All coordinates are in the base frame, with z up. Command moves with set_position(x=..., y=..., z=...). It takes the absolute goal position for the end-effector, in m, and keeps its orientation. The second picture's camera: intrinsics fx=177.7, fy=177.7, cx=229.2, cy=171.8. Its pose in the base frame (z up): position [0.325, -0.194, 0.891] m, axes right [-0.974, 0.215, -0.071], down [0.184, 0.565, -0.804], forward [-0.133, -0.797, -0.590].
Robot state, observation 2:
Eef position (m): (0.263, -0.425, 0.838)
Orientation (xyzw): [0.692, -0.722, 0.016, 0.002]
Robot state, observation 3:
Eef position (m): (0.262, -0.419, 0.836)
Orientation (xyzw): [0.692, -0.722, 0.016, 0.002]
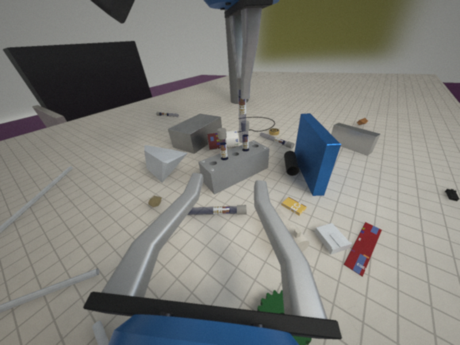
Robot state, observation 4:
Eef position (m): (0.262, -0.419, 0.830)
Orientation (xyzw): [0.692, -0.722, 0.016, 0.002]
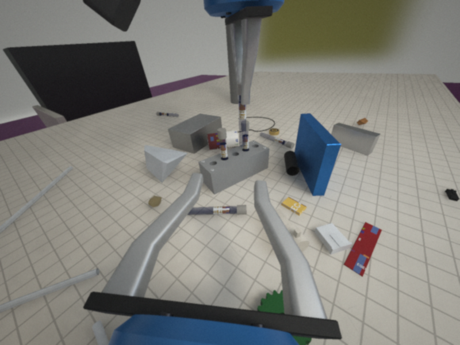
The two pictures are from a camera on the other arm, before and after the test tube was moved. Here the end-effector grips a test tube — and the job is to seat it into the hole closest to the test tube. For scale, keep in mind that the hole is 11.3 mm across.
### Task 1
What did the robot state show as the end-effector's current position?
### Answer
(0.262, -0.419, 0.830)

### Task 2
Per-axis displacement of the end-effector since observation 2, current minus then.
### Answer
(-0.001, 0.006, -0.008)

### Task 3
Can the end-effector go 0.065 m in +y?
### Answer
set_position(x=0.262, y=-0.354, z=0.830)
